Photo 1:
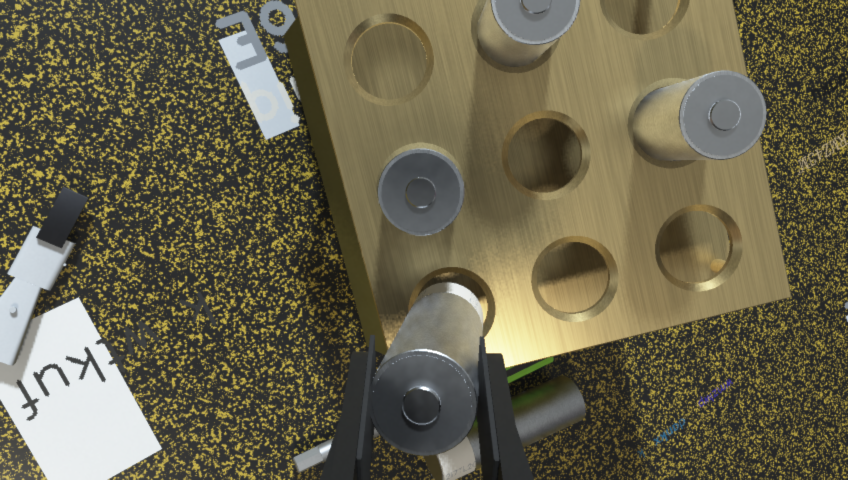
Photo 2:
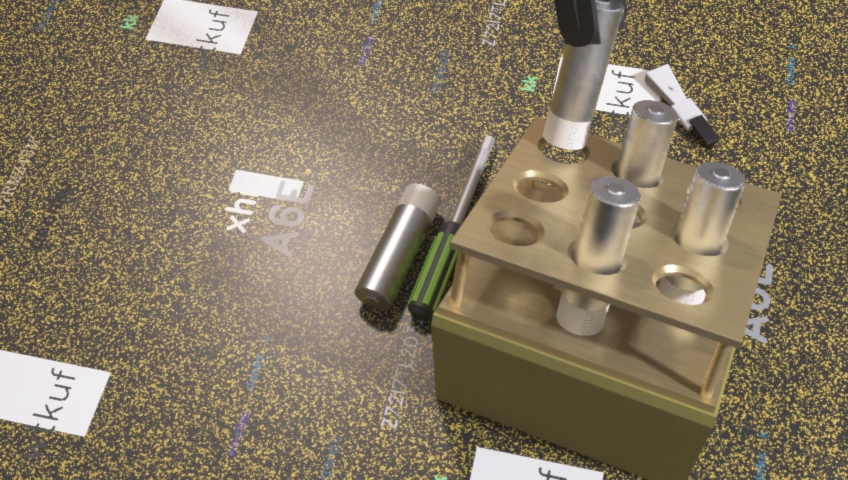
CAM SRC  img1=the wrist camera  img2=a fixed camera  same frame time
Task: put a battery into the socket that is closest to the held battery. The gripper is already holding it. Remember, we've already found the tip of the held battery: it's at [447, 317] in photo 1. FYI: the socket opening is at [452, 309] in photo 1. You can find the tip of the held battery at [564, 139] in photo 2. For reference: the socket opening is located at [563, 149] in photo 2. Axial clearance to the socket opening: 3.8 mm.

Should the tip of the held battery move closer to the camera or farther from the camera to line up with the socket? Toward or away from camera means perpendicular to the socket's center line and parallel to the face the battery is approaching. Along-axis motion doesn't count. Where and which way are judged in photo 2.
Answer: closer
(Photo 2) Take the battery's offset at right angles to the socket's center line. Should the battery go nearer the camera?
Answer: Yes
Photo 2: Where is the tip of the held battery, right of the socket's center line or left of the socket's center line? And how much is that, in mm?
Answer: 0.8 mm left
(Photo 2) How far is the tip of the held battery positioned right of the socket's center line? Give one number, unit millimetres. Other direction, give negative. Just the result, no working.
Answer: -0.8
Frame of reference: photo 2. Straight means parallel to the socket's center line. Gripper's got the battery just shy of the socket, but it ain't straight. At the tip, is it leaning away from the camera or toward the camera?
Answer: Toward
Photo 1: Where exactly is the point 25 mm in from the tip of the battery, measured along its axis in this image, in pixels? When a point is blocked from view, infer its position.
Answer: [440, 340]
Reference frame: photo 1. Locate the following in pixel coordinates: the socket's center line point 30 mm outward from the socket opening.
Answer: [457, 335]
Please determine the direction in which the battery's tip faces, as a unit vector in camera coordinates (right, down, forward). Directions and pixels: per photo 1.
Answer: [0.10, -0.12, 0.99]
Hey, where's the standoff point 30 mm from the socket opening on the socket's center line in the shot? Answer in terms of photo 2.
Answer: [576, 94]
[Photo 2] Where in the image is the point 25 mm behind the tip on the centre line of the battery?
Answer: [576, 92]
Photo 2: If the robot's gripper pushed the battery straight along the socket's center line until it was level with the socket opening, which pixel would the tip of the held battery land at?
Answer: [562, 146]
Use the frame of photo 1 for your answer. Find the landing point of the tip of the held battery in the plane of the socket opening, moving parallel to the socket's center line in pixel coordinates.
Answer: [446, 315]
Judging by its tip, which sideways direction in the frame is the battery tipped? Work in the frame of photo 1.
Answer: Right
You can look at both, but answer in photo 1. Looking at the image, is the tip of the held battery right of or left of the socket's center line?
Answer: left
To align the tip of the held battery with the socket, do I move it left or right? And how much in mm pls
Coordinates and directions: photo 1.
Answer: 1.6 mm right
